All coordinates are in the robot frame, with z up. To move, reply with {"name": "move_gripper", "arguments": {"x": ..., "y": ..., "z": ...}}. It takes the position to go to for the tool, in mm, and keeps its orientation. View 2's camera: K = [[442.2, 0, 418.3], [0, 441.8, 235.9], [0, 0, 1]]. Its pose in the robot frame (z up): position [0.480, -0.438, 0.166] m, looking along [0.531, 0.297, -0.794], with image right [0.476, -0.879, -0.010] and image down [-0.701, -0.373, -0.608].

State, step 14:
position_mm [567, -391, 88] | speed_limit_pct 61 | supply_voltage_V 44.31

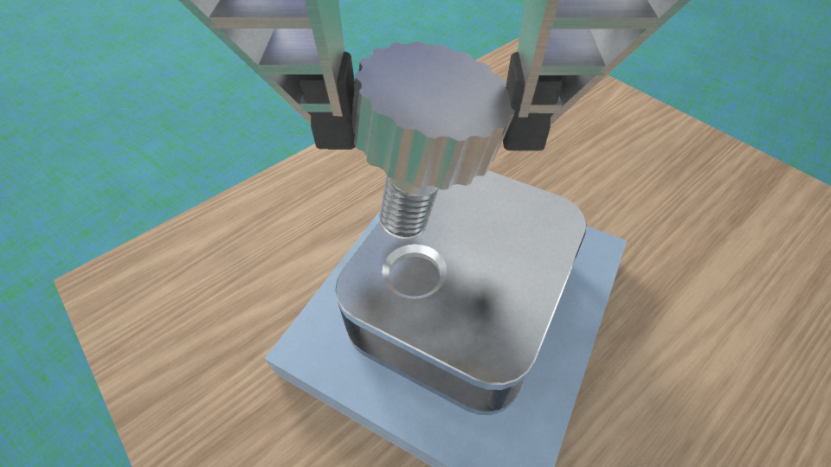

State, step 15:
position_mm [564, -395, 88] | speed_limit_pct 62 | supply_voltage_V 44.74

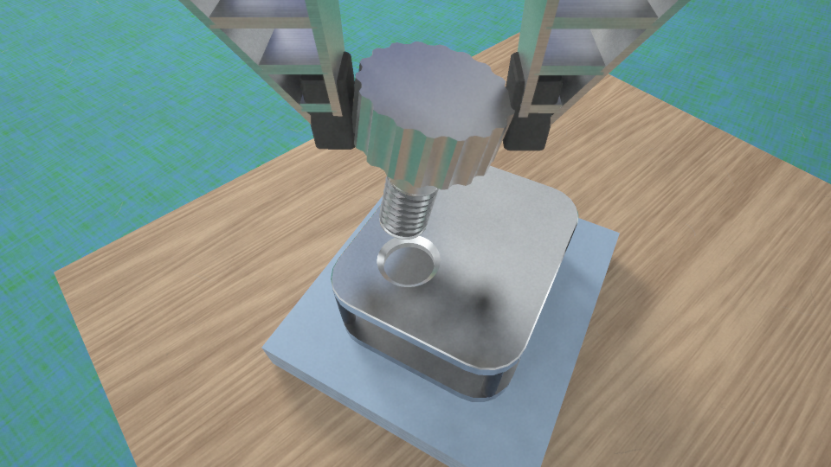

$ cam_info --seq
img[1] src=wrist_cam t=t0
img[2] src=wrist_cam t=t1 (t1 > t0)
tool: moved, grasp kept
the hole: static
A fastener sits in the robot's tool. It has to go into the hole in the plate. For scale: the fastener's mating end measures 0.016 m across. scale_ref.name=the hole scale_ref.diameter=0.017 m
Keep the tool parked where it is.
{"name": "move_gripper", "arguments": {"x": 564, "y": -395, "z": 88}}
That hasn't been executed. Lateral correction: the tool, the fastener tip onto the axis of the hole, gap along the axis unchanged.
{"name": "move_gripper", "arguments": {"x": 558, "y": -401, "z": 88}}
